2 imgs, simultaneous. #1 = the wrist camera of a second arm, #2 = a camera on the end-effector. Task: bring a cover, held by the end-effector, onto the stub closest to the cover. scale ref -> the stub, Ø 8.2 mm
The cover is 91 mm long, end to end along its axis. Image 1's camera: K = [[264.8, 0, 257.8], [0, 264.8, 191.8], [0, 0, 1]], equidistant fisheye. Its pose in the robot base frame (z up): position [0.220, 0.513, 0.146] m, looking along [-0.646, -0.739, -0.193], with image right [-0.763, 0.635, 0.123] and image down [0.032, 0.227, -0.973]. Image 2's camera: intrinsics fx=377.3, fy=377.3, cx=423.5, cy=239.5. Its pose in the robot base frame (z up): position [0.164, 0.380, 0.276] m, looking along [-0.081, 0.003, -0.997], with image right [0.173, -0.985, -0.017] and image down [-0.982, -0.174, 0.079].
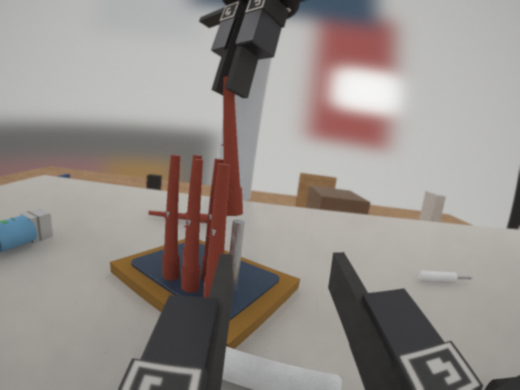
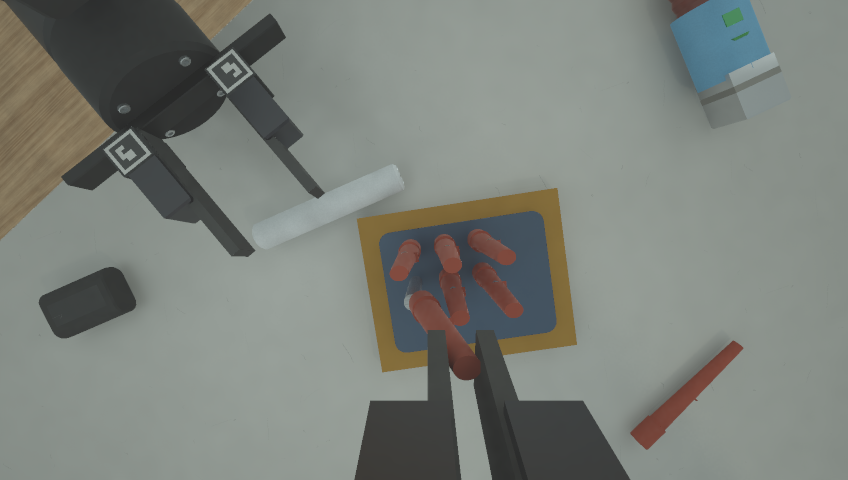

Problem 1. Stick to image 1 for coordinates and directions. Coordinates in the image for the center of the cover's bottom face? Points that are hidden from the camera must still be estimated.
(233, 214)
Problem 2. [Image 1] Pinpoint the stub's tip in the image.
(238, 221)
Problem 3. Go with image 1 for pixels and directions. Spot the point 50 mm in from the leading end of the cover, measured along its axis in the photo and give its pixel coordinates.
(230, 138)
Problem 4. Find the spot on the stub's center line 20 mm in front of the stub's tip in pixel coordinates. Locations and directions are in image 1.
(242, 192)
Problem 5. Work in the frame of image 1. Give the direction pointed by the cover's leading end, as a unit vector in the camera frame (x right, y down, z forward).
[0.03, 0.99, 0.15]
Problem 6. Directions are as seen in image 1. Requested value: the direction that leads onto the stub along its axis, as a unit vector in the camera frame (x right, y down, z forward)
[-0.12, 0.97, 0.19]
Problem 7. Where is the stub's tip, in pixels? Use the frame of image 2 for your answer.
(412, 302)
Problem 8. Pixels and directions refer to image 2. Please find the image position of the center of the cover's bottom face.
(422, 303)
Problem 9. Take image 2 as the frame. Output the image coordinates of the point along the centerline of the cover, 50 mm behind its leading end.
(439, 328)
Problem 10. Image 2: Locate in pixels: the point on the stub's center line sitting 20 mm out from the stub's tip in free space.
(409, 313)
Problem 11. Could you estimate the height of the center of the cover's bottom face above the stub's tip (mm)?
4 mm
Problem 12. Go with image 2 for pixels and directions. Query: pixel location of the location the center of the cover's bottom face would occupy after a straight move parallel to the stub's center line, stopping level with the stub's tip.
(422, 301)
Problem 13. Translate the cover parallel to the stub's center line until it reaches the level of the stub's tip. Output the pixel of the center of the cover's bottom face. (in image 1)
(232, 219)
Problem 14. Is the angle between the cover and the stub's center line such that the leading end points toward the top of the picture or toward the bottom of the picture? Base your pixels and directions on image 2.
down
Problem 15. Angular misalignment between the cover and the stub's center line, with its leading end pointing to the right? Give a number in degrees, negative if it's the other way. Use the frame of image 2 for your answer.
-8
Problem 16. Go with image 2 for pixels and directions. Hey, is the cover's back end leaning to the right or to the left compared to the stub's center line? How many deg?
right, 8°
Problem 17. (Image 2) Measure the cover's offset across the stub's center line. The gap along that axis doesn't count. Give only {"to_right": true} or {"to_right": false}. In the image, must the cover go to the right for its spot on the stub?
{"to_right": false}
